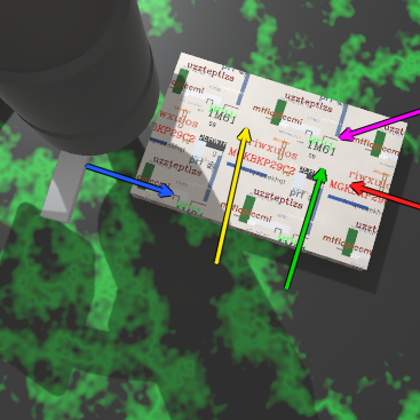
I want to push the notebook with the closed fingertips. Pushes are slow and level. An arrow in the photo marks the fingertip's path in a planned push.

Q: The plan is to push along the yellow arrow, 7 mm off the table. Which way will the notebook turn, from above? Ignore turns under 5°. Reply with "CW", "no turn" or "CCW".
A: CW
